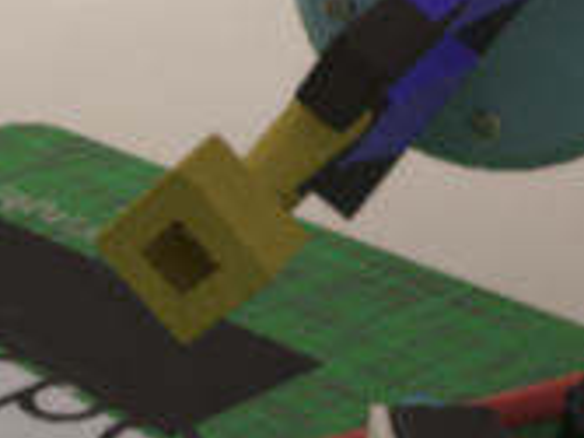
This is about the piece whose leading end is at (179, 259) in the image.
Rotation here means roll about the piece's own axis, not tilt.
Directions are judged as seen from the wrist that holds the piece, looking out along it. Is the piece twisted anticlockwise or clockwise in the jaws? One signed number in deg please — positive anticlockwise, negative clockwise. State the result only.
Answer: 12
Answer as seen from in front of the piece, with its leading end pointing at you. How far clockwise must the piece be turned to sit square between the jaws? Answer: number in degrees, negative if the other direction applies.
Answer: -12
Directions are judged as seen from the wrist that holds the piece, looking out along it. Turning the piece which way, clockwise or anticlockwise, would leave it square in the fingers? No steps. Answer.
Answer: Clockwise
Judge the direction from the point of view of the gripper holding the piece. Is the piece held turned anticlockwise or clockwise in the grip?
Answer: Anticlockwise
